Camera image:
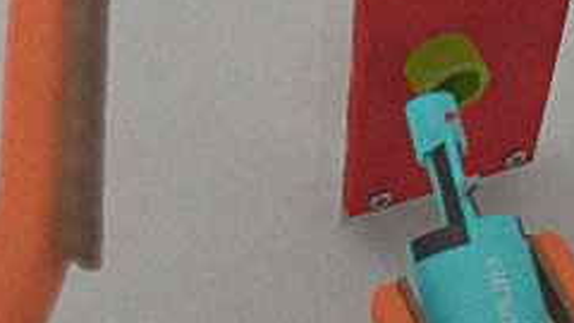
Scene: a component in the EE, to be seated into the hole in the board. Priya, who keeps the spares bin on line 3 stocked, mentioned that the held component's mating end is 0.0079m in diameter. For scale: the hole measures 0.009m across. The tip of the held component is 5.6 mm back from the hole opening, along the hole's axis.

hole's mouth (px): (456, 90)
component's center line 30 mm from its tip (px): (476, 281)
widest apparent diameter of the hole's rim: 54 px
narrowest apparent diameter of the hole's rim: 29 px
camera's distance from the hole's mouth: 22.1 cm
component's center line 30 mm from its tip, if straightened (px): (510, 251)
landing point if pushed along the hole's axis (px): (415, 76)

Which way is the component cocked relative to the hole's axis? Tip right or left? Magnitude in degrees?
right, 13 degrees

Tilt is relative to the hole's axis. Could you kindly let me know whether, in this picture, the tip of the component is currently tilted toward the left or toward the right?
The tip is tilted toward the right.

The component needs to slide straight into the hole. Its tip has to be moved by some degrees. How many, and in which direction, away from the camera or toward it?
14 degrees, away from the camera.

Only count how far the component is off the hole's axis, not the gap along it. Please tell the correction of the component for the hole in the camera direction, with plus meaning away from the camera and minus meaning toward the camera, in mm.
+9.5 mm

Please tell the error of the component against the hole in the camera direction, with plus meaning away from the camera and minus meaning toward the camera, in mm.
-9.5 mm
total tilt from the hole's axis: 19 degrees
